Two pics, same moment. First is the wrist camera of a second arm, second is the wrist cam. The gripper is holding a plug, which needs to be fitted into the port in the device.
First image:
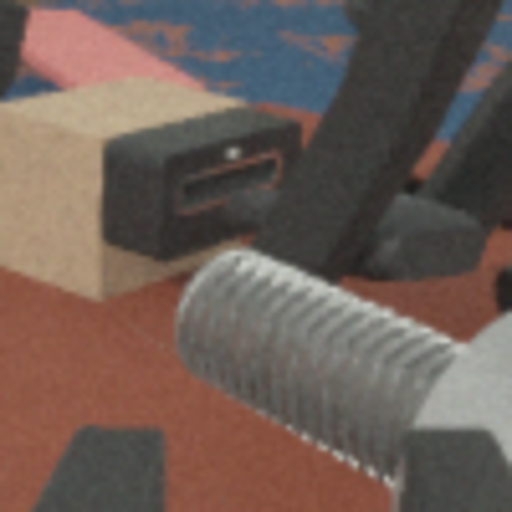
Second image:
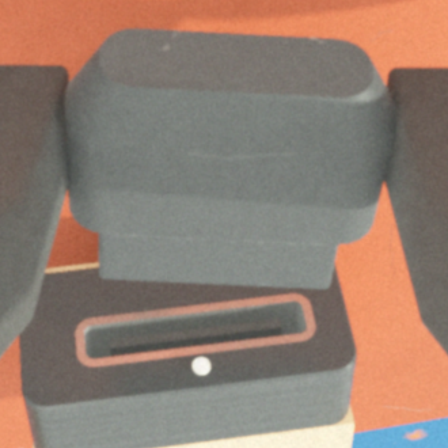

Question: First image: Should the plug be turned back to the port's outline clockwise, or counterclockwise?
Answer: counterclockwise

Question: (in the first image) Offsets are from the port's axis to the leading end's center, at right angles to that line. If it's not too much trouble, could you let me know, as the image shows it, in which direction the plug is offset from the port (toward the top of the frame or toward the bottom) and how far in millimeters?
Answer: Toward the bottom of the frame, 0.8 mm

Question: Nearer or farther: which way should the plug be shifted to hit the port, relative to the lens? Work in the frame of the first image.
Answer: Farther

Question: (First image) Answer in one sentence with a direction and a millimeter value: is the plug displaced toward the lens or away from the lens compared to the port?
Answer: It is displaced 2.2 mm toward the lens.

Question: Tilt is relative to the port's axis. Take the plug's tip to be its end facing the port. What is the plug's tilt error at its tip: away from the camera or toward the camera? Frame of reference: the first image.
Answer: The tip is off by 3.5° away from the camera.

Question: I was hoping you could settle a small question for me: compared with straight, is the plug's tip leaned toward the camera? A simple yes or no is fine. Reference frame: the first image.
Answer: No
